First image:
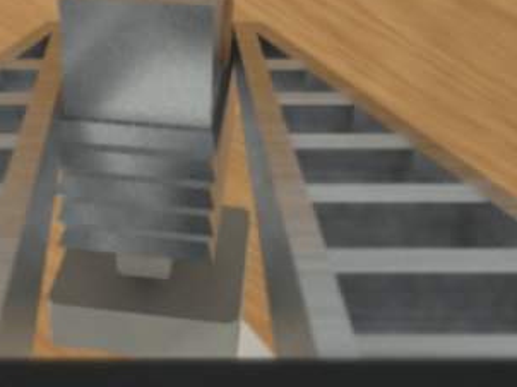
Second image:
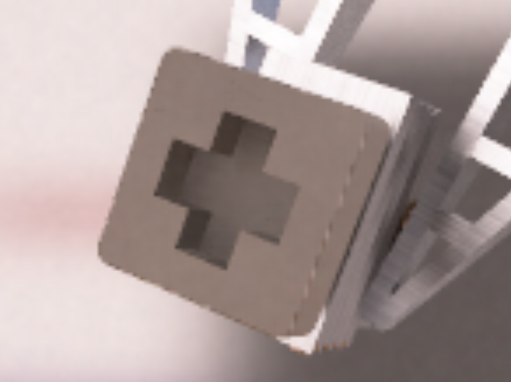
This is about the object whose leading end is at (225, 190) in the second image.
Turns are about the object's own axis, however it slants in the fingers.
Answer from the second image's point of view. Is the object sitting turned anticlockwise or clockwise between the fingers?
Anticlockwise
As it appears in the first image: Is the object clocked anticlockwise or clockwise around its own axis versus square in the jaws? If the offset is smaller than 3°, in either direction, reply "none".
Clockwise
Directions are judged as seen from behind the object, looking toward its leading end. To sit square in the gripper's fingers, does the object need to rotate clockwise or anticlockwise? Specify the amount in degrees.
9° anticlockwise
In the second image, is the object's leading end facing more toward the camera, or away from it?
Toward
